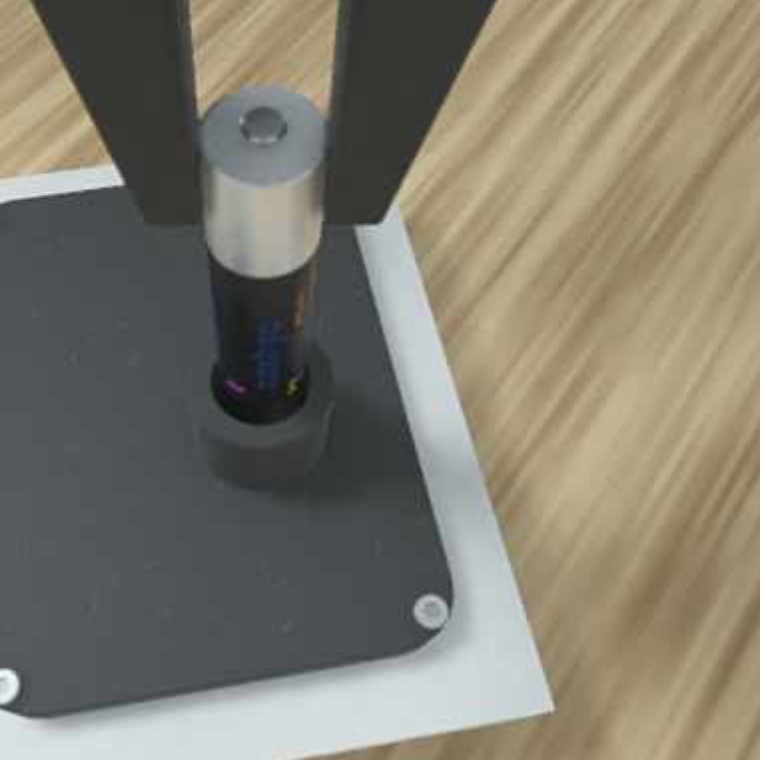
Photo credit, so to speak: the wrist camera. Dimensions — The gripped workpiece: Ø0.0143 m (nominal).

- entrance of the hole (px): (260, 380)
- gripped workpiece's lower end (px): (261, 367)
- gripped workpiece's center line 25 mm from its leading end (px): (262, 276)
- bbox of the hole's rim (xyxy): [210, 337, 310, 425]
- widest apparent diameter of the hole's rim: 101 px
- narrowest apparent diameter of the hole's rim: 88 px
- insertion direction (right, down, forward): [0.01, 0.39, 0.92]
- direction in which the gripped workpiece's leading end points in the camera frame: [0.00, 0.38, 0.92]
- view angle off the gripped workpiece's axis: 29.5°
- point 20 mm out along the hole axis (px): (260, 312)
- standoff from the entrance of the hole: 1 mm
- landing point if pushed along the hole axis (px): (261, 371)
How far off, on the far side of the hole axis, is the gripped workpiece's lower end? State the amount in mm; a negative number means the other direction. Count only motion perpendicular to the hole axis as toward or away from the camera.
2
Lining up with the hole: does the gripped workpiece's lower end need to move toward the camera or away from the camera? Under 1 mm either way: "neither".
toward
